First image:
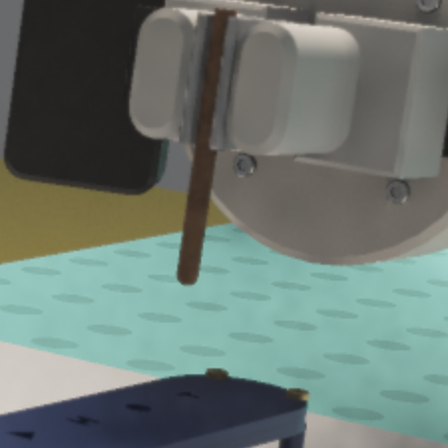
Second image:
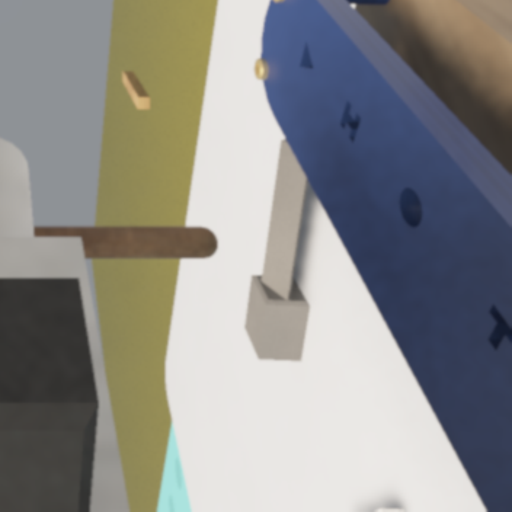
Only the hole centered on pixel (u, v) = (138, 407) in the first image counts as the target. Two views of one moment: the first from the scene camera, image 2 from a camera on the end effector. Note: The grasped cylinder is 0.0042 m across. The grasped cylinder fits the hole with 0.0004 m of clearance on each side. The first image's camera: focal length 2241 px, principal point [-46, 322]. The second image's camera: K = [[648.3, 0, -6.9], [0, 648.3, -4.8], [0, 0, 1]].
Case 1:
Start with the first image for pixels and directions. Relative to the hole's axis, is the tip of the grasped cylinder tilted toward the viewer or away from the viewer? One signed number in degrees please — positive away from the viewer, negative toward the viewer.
-2
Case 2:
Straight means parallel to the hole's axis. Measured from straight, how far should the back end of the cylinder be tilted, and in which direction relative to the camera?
2°, toward the camera
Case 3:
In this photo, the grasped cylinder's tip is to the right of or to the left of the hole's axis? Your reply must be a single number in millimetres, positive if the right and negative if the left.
6.1
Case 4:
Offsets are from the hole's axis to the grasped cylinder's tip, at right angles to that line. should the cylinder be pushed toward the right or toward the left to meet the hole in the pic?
toward the left
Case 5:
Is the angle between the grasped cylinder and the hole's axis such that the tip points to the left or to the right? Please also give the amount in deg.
1° left
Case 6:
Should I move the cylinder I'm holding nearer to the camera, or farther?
I should move it farther.
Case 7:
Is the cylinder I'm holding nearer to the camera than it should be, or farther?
It's nearer than it should be.
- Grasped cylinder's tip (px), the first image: [185, 285]
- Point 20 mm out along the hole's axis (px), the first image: [150, 304]
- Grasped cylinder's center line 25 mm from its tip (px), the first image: [205, 151]
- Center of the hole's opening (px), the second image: [410, 207]
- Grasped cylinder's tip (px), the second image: [217, 242]
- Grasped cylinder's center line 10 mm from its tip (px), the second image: [144, 242]
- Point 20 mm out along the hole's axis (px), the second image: [257, 202]
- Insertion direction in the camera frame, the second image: [1.00, 0.02, -0.04]
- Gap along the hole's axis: 24.7 mm
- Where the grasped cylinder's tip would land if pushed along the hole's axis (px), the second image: [401, 249]
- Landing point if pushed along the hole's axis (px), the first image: [170, 414]
